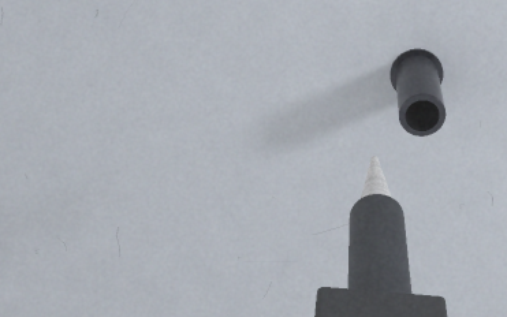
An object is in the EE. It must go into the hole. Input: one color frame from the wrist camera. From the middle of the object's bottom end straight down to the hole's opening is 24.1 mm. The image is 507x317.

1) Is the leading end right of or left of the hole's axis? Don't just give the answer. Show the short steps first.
Leading end at [374, 159], hole at [422, 115]
Gap along the axis ≈ 24.1 mm
Pushed straight in, it lands at [374, 122]
Its miss has a component of 48.7 px left
Scale that way ≈ 3.12 px/mm
Offset = 48.7 / 3.12 = 15.6 mm
Final answer: left

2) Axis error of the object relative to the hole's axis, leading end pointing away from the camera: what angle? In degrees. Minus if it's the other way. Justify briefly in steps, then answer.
If it were straight, the object would be seen about 29° from end-on
It's seen about 27° from end-on
Its back end leans 29 - 27 = 2° closer to the camera, so its leading end points farther from the camera
Final answer: 2

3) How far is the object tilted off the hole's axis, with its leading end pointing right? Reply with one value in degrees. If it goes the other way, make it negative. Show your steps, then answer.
Leading end at [374, 159]
50 mm back along its center line: [378, 254]
If it were straight, that would be at [375, 262]
The difference has a component of 3.1 px right
At about 4.23 px/mm, that's 3.1 / 4.23 = 0.7 mm
Its back end leans asin(0.7 / 50) = 1° that way, so its leading end points left
Final answer: -1

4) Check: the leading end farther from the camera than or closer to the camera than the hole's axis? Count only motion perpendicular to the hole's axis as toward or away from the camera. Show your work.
Leading end at [374, 159], hole at [422, 115]
Gap along the axis ≈ 24.1 mm
Pushed straight in, it lands at [374, 122]
Its miss has a component of 3.0 px farther from the camera
Scale that way ≈ 2.81 px/mm
Offset = 3.0 / 2.81 = 1.1 mm
Final answer: farther

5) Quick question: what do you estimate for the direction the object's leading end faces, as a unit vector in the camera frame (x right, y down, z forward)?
[-0.02, -0.50, 0.86]
